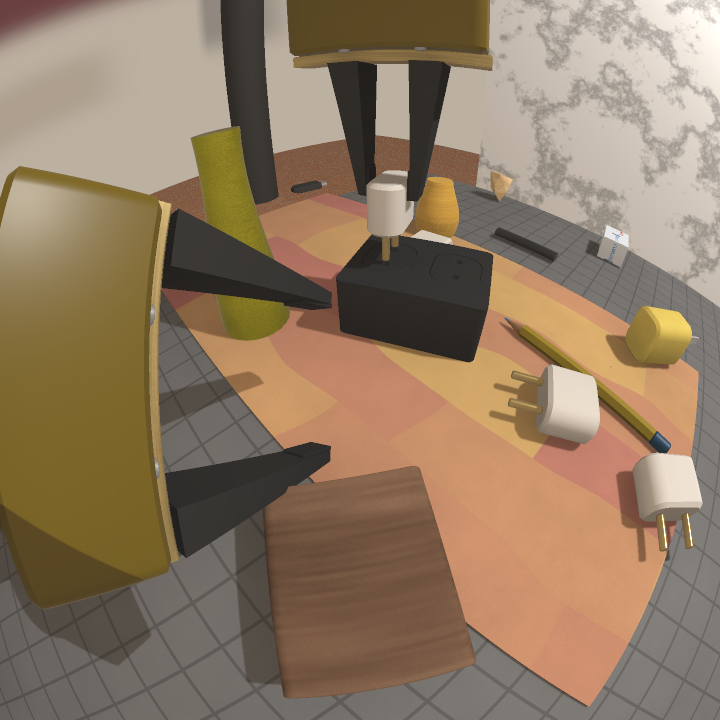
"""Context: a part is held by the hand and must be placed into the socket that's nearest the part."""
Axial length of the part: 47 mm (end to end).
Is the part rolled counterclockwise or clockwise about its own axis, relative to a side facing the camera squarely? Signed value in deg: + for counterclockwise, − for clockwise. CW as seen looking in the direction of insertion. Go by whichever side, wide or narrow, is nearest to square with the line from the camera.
-16
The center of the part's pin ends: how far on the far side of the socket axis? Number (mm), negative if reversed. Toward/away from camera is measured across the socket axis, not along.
0
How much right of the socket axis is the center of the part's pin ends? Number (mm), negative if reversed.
0
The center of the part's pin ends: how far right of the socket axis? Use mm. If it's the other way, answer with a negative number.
0
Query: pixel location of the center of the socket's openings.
x=390, y=256
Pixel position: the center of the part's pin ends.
x=390, y=252
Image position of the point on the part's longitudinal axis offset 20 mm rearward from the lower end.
x=391, y=221
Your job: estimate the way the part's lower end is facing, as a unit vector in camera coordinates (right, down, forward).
[0.02, 0.70, 0.71]
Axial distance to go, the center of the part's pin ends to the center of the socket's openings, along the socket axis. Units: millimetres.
3 mm
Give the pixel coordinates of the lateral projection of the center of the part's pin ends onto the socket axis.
x=390, y=252
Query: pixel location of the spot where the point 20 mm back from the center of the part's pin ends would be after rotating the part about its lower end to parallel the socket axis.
x=391, y=221
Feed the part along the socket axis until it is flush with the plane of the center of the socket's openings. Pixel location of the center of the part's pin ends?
x=390, y=256
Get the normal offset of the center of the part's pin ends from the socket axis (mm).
0
